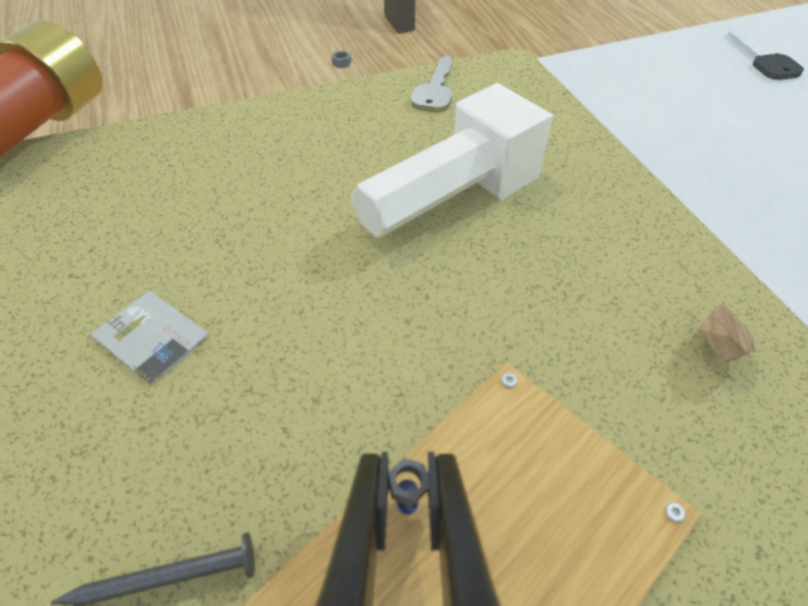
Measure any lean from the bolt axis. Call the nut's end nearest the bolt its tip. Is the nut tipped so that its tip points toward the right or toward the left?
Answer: Its tip points toward the left.

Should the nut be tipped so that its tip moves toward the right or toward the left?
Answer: Its tip should move toward the right.

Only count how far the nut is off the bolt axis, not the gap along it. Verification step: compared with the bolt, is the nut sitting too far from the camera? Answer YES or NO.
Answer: YES

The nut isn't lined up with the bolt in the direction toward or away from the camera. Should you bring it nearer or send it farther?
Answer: Nearer
